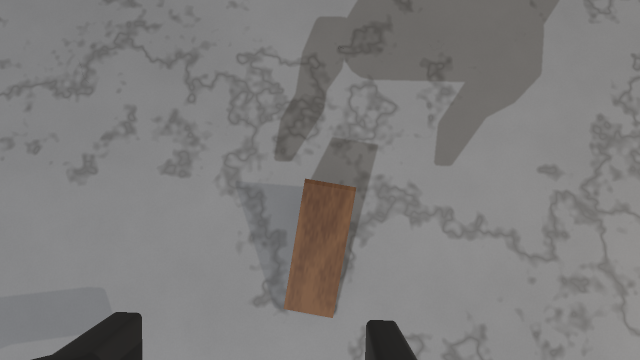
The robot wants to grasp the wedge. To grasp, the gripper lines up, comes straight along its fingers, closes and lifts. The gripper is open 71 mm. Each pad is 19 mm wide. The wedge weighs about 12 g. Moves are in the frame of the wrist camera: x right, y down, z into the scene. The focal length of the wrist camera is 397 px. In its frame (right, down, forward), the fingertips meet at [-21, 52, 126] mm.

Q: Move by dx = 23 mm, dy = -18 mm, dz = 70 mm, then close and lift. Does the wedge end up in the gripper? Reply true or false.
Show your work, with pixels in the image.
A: Open fingertips: [251, 247] and [394, 251]
Their height above the table: 8 mm
Way in: clear.
The fingers overlap it by 6 mm from their tips.
Width at the pads: 25 mm
Once gripped, the pads press on it head-on.
Weight: about 12 g
Center of mass: [322, 233]
The pads can hold that.
Answer: true

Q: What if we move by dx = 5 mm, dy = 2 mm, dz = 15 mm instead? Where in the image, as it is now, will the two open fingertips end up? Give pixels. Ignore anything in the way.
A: [174, 329] and [374, 335]
